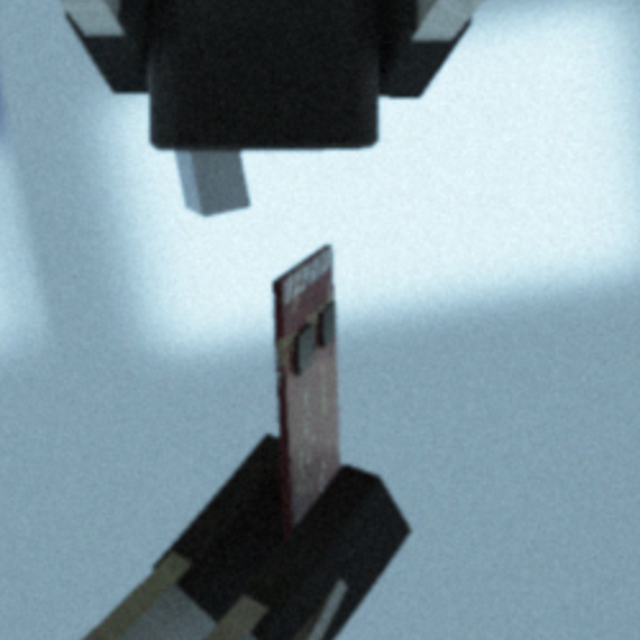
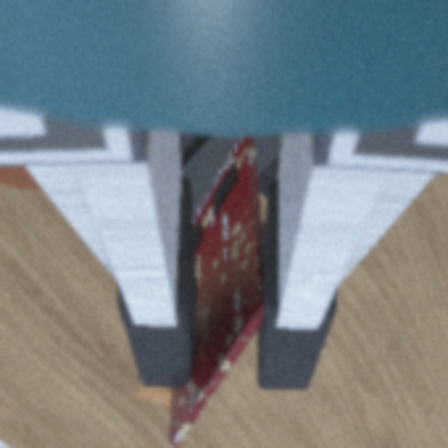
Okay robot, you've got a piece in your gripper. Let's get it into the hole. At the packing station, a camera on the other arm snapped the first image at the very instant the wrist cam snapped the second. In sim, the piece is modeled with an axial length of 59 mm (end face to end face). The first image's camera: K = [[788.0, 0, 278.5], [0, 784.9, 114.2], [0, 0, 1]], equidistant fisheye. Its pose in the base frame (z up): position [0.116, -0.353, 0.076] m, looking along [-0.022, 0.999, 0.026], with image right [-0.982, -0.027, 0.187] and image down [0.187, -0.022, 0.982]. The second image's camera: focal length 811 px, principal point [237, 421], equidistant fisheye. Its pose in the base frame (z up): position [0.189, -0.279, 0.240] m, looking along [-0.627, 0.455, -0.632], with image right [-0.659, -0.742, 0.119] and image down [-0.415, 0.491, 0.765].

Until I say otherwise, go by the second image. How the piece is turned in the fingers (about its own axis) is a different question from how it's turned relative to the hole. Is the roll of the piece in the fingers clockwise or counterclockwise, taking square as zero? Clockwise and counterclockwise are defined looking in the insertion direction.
clockwise
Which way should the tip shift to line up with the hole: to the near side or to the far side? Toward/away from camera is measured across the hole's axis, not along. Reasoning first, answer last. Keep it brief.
The second image: tip at [214, 187], hole at [209, 132]
The first image: tip at [305, 259], hole at [279, 143]
Let g be the gap along the axis, d the offset away from the second image's camera, and s the offset to the right in the second image
s ≈ 1.7 mm
In the second image it looks 11.1 mm out along the axis: 0.39 g + 0.92 d - 0.01 s = 11.1
In the first image it looks 19.1 mm out along the axis: 1.0 g - 0.04 d + 0.04 s = 19.1
Solving: g = 19.2 mm, d = 3.9 mm
Final answer: near side
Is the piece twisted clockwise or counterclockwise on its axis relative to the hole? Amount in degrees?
counterclockwise, 13°
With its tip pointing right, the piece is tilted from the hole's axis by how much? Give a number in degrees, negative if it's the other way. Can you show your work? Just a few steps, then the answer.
Tip at [214, 187]
50 mm back along its center line: [215, 342]
If it were straight, that would be at [207, 337]
The difference has a component of 8.4 px right
At about 6.67 px/mm, that's 8.4 / 6.67 = 1.3 mm
Its back end leans asin(1.3 / 50) = 1° that way, so its tip points left
Final answer: -1
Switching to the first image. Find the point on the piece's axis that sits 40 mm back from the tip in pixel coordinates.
[314, 478]
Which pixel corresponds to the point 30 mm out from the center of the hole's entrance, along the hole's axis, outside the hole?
[282, 326]
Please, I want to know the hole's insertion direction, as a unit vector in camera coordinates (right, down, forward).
[-0.01, -1.00, -0.02]
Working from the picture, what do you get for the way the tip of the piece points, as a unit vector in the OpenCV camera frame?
[-0.04, -1.00, -0.02]
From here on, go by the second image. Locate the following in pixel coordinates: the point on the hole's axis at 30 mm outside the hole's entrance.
[205, 193]
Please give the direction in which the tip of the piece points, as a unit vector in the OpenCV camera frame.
[-0.03, -0.70, 0.72]
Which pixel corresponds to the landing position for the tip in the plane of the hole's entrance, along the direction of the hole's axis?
[216, 149]
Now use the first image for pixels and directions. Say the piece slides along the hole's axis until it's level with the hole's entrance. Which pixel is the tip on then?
[304, 142]
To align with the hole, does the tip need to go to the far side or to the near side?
near side
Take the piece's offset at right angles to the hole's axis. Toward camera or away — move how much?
1.9 mm toward the camera.
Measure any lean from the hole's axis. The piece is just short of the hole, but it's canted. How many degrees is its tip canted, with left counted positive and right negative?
+2°
